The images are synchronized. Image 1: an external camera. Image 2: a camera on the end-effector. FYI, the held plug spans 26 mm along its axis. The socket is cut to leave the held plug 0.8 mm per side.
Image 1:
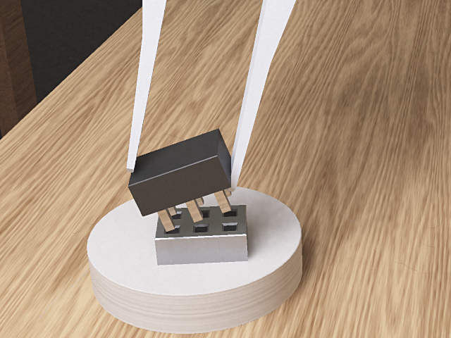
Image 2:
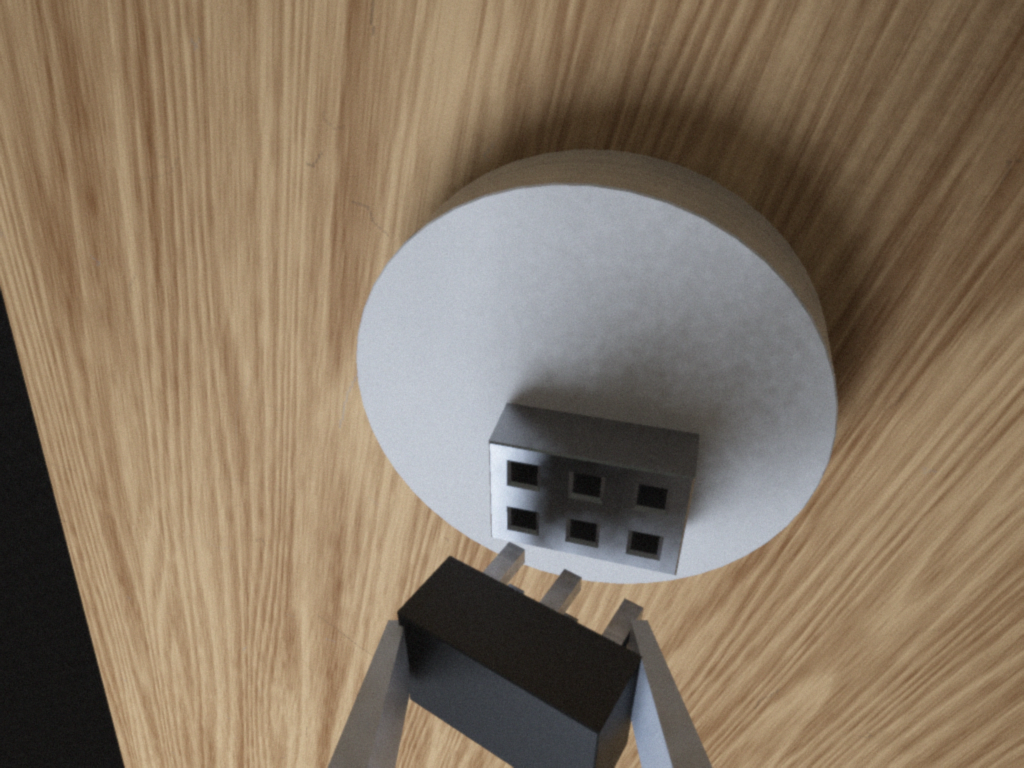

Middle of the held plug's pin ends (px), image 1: (199, 211)
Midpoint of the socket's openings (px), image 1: (201, 221)
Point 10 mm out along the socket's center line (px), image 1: (199, 200)
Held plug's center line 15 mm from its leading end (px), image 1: (185, 180)
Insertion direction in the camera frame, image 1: [0.06, 0.89, 0.45]
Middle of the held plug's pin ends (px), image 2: (571, 600)
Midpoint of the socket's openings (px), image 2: (584, 511)
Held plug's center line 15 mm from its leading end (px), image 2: (528, 661)
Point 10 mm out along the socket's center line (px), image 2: (573, 549)
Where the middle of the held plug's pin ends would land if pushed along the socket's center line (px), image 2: (582, 555)
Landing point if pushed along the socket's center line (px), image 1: (201, 235)
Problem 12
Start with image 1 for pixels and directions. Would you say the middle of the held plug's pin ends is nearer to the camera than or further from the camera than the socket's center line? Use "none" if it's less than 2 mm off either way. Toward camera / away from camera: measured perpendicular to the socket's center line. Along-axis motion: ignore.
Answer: Nearer
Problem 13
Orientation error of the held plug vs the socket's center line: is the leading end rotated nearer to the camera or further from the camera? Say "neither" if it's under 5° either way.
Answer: neither
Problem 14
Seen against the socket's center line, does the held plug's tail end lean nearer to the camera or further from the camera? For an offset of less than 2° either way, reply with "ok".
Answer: ok
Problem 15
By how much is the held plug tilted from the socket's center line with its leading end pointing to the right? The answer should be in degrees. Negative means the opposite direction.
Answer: 17.5
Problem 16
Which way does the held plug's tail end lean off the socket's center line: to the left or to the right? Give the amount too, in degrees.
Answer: 17.5° left
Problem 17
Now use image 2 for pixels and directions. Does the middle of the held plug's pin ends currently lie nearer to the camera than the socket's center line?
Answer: No
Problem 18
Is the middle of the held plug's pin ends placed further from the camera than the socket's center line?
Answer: Yes
